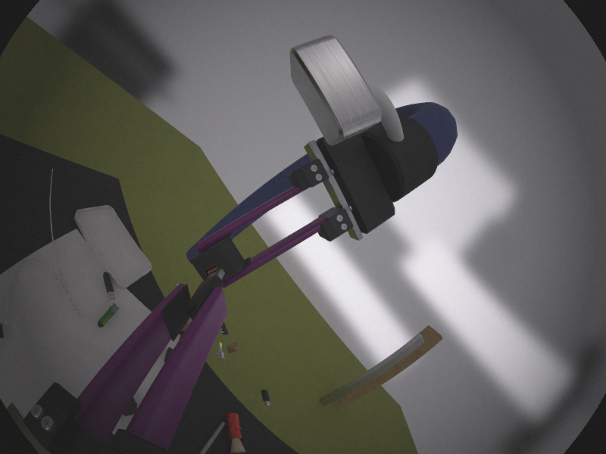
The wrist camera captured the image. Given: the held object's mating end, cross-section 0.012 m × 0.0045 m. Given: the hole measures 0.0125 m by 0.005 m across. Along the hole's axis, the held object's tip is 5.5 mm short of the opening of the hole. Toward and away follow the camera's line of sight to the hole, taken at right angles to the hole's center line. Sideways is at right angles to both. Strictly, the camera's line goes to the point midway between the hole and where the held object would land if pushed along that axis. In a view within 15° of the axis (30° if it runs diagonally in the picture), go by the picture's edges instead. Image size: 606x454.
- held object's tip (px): (217, 273)
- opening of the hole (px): (211, 270)
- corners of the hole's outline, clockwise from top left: (203, 270), (215, 264), (219, 269), (207, 276)
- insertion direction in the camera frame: [-0.02, -0.24, 0.97]
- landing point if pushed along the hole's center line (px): (220, 270)

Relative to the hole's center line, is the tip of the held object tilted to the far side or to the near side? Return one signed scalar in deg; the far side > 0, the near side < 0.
-5

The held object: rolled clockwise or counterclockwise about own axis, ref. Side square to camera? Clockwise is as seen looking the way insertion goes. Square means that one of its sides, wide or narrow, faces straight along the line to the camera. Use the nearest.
clockwise

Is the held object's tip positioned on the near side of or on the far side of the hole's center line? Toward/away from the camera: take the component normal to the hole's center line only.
near side

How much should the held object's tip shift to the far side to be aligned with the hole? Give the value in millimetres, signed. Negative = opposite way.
+5

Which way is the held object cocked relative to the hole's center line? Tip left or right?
left

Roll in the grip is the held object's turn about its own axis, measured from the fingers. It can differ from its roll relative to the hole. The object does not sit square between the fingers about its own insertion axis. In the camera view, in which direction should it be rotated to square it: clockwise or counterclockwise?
Clockwise

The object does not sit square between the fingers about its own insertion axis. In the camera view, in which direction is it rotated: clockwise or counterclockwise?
Counterclockwise
